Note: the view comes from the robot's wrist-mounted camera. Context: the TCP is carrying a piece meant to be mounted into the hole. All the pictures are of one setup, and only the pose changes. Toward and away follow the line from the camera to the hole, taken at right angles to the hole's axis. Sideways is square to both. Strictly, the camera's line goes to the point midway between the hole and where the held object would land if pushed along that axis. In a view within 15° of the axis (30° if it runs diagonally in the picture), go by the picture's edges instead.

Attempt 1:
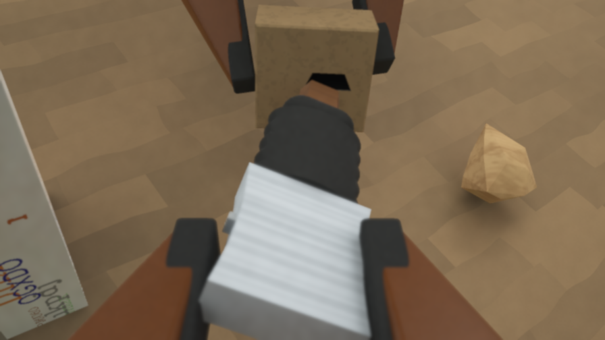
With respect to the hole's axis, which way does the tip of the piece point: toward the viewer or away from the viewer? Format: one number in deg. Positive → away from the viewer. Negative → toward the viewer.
1.4
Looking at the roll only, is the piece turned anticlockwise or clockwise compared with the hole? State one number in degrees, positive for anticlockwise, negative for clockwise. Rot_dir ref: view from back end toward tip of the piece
-18.5
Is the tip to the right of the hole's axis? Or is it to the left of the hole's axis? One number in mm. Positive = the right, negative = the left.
-2
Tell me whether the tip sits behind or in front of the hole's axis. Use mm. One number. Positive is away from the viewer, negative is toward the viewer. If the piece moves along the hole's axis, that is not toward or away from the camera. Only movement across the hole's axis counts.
0

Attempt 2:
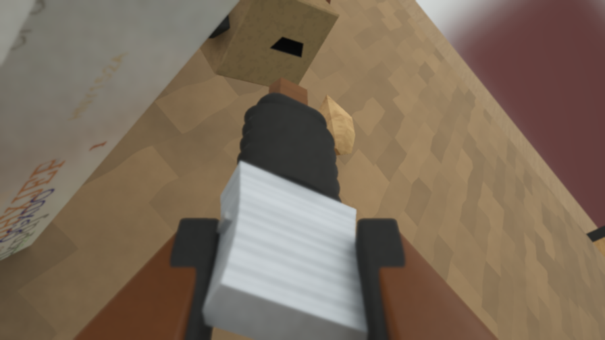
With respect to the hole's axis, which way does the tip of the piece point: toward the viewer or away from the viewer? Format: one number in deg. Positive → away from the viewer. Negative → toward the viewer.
23.8
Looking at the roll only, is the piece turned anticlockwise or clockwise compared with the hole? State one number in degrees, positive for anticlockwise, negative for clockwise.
1.1
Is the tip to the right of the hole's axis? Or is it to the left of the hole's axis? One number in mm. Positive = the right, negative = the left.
-7
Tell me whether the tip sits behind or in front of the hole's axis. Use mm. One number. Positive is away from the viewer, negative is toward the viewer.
-13

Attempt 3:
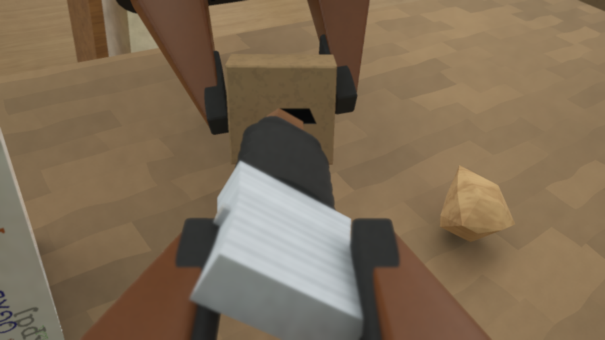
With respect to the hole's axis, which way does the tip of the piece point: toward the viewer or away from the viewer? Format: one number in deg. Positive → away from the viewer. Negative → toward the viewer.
-1.5
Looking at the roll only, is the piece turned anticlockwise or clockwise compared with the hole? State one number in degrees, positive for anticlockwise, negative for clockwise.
-30.8
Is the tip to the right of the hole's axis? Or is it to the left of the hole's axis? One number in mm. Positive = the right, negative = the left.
-2
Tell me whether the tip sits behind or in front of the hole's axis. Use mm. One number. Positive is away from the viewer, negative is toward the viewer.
-2

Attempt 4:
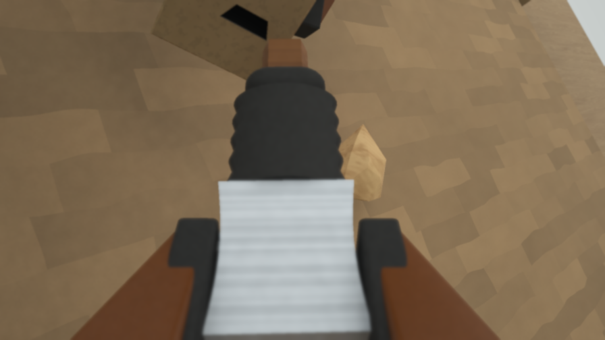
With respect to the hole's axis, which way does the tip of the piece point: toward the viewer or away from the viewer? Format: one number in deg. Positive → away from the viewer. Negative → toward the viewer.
-6.8
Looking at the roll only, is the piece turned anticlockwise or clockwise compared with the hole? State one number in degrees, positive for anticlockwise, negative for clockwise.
30.6
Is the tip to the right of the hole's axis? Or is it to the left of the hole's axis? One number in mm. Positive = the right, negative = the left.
10
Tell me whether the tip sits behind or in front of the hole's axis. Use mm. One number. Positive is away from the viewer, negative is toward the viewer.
3

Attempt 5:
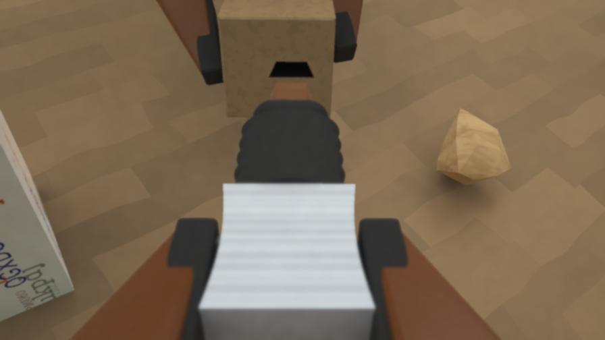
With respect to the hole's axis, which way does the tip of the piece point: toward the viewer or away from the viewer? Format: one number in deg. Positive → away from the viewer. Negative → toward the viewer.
0.0
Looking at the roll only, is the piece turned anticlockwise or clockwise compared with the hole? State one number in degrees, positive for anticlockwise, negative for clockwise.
0.0
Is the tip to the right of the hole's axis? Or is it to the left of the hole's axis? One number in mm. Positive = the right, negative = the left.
0
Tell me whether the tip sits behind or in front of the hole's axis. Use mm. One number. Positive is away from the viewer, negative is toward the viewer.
0

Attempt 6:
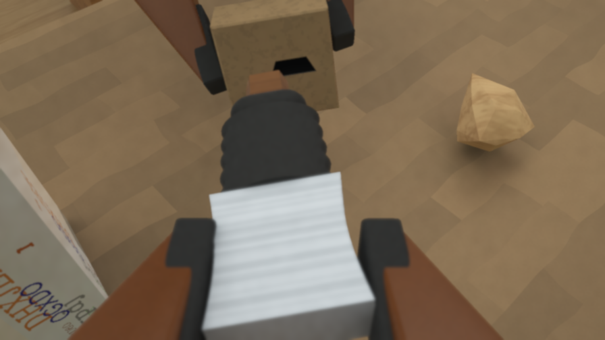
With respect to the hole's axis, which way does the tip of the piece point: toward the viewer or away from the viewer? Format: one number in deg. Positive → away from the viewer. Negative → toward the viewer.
-1.7
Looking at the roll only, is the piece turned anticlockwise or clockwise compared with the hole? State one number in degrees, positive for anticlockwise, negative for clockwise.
-0.5
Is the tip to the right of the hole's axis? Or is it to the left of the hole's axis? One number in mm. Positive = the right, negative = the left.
-8
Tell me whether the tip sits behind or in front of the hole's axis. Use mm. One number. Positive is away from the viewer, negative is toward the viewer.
-2

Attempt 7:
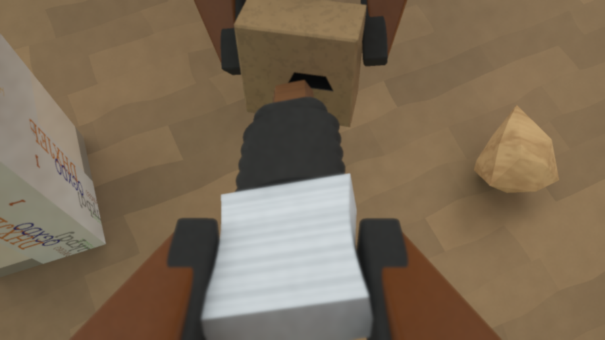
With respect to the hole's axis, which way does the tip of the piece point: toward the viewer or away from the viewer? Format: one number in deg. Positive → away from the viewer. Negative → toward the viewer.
18.1
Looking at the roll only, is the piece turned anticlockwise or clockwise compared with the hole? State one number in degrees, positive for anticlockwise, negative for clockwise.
12.0
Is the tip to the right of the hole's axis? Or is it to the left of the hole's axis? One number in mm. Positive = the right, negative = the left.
-4
